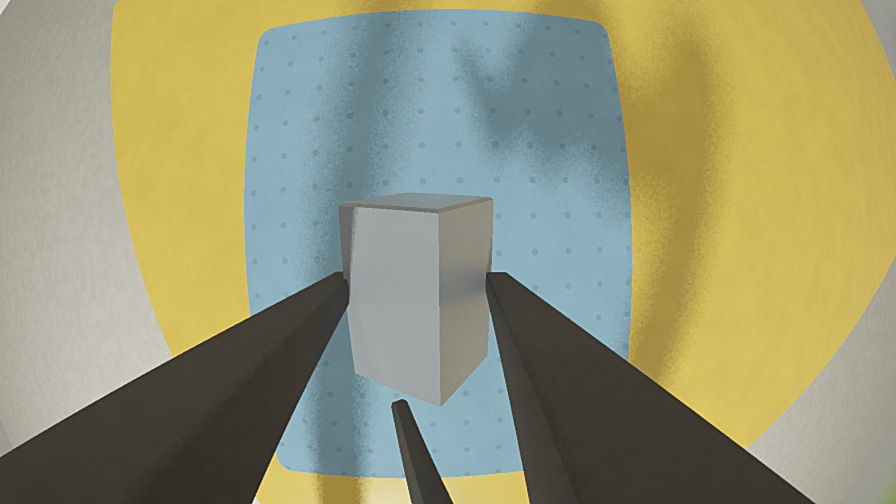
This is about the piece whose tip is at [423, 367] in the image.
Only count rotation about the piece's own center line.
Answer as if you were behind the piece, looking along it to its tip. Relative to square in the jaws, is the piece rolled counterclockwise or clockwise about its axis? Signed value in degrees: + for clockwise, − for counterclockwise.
29.5

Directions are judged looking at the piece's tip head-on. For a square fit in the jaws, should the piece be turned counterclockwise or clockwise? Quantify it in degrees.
29.5° clockwise

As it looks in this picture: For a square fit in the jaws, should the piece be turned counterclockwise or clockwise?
counterclockwise
